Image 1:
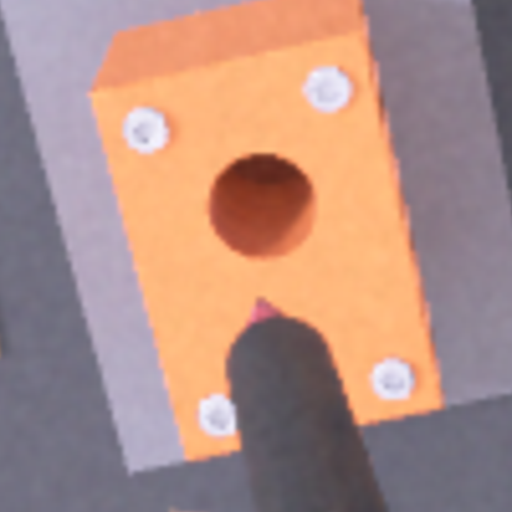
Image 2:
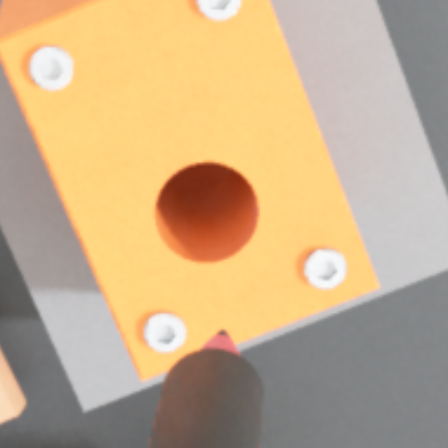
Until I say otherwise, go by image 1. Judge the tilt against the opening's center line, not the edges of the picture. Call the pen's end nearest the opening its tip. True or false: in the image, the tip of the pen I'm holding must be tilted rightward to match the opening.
True

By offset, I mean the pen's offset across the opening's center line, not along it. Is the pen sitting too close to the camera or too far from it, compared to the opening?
Too close

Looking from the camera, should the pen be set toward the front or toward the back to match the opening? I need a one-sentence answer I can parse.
It should be set toward the back.

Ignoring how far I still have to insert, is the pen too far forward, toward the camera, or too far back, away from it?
It's too far forward.
